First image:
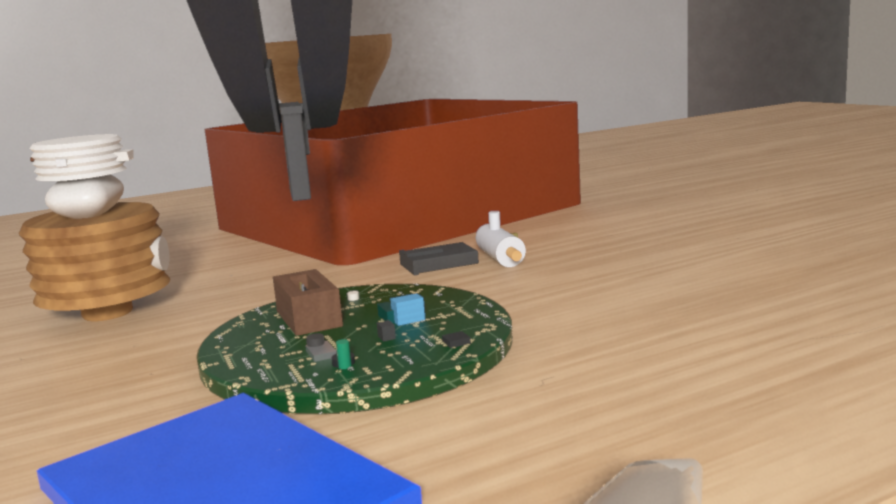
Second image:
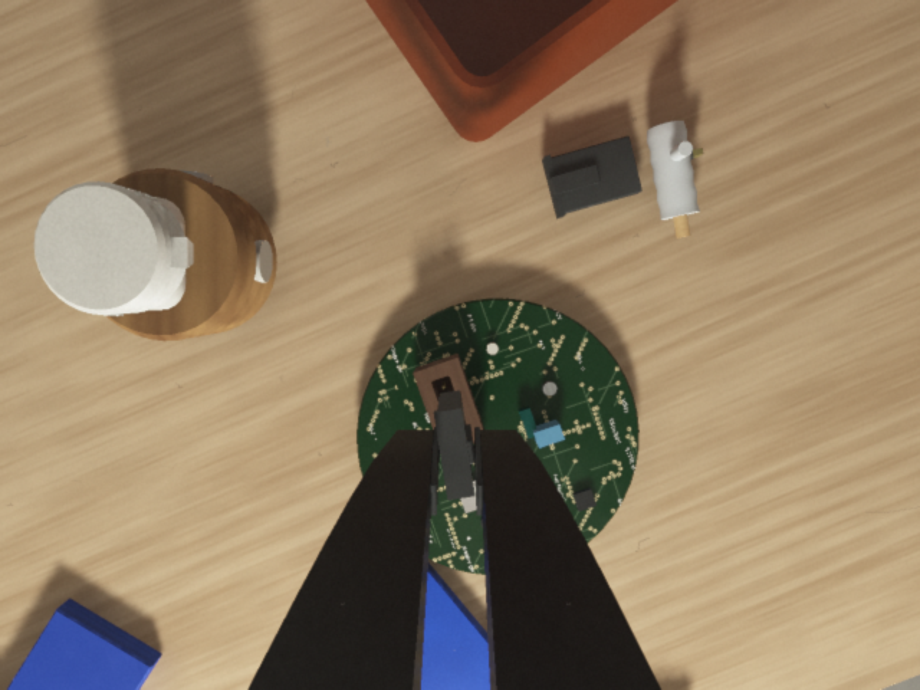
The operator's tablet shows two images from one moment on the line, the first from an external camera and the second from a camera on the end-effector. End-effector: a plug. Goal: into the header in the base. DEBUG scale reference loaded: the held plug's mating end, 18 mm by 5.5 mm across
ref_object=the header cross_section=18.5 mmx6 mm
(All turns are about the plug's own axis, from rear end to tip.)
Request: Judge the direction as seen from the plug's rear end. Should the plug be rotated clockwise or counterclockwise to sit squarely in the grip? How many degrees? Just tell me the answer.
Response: clockwise, 9 deg
